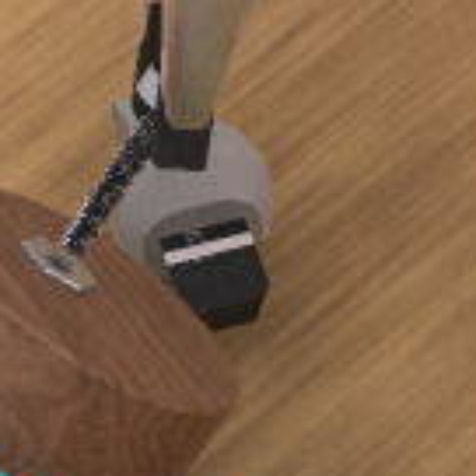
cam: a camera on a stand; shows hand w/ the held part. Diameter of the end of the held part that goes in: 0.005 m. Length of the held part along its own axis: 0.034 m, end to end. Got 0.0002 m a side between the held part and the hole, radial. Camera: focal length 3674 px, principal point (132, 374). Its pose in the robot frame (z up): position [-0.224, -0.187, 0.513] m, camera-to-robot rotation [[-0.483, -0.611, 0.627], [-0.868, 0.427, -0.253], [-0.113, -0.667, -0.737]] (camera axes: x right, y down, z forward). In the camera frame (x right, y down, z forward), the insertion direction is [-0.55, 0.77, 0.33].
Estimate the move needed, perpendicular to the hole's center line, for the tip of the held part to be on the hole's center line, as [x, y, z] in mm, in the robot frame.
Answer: [0.0, 0.0, 0.0]

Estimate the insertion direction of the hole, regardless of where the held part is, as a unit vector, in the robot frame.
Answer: [0.00, 0.72, -0.70]

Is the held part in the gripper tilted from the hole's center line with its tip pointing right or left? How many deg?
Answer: 0 deg
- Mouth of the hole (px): (60, 261)
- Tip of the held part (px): (69, 248)
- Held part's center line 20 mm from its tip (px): (136, 152)
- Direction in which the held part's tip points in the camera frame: [-0.55, 0.77, 0.33]
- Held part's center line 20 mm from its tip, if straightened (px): (136, 152)
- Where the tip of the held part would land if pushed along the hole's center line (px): (60, 261)
